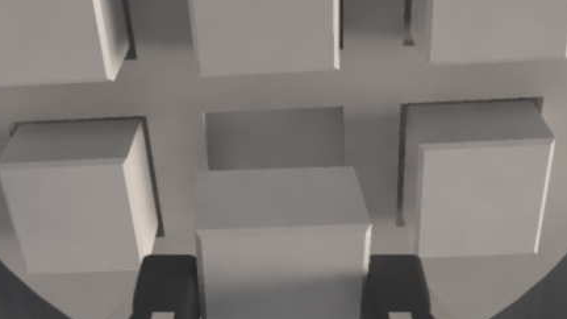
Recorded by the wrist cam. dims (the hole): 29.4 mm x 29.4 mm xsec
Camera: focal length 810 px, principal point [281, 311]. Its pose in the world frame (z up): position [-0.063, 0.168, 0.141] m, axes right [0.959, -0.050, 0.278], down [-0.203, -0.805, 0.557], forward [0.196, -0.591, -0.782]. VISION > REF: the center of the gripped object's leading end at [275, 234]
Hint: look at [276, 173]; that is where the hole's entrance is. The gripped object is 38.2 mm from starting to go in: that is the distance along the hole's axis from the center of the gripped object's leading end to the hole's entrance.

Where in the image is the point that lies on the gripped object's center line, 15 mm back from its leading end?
[281, 282]

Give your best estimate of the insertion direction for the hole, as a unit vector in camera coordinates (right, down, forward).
[0.00, -0.59, 0.81]

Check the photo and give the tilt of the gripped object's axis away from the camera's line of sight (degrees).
31

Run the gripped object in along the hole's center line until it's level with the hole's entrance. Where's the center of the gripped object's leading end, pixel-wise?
[276, 141]

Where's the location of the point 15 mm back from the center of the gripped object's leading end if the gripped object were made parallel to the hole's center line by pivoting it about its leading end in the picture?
[274, 282]

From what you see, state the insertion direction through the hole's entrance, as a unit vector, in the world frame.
[0.28, 0.00, -0.96]

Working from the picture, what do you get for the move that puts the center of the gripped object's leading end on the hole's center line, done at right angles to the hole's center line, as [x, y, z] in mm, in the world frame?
[-0.3, -7.6, -0.1]

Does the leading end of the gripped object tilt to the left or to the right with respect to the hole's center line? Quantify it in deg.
4 degrees left

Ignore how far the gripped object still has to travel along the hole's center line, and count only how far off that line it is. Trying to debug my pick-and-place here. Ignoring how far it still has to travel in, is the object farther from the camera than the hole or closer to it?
Closer

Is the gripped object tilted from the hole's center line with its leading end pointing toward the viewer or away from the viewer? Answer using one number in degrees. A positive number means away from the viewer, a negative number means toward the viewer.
0

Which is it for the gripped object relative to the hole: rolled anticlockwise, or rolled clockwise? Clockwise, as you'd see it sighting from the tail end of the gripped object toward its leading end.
Clockwise

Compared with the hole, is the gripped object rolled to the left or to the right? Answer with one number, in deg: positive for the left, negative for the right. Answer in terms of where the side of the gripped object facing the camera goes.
-3

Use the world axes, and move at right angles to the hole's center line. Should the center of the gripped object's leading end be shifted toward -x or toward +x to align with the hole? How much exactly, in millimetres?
0.3 mm -x
